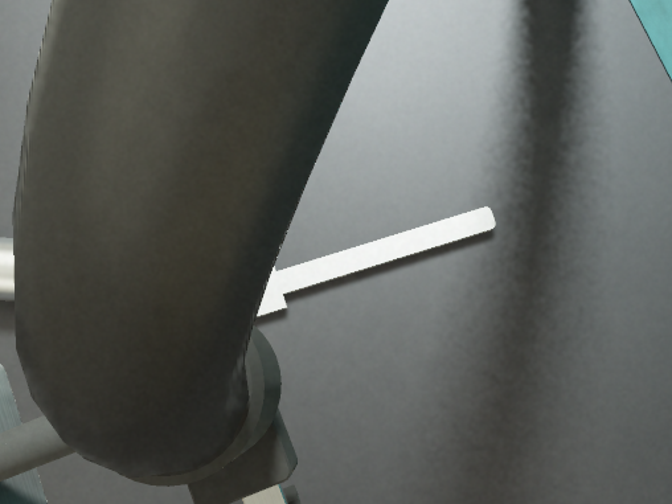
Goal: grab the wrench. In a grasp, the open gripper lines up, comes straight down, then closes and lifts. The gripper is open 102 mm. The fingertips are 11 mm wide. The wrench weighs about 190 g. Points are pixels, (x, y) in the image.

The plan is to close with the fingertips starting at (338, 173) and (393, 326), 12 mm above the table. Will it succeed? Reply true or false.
false
